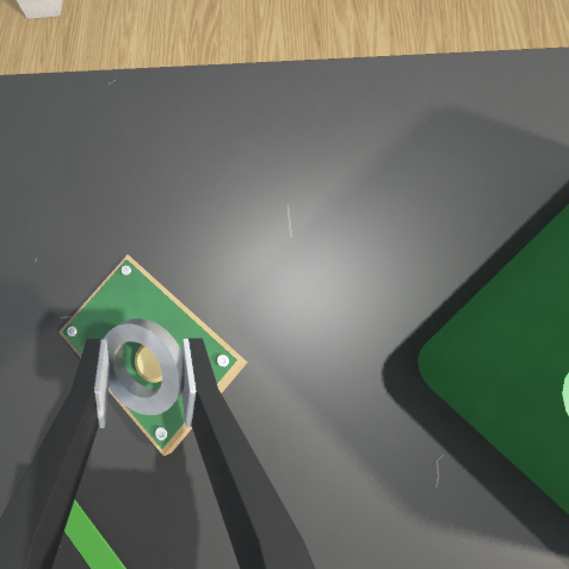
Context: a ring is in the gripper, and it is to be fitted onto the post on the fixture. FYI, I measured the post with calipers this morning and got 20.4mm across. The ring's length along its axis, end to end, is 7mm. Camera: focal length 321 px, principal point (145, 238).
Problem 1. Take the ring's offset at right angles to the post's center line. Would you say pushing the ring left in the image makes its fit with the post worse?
No
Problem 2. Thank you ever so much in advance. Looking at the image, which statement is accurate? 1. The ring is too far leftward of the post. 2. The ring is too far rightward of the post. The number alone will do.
2
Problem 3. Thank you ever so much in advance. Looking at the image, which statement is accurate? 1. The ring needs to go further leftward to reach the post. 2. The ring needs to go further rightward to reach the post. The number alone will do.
1
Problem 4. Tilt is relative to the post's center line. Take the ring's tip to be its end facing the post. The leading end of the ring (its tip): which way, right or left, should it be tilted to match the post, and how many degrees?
Left, 17°
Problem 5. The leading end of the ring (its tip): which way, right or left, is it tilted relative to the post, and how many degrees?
Right, 17°
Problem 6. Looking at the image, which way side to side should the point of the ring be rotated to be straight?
Left
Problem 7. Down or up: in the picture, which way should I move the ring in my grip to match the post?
down
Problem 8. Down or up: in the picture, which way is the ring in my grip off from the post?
up
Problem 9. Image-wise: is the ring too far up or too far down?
Too far up
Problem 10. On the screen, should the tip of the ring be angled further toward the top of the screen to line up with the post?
No
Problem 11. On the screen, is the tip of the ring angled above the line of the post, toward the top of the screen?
Yes
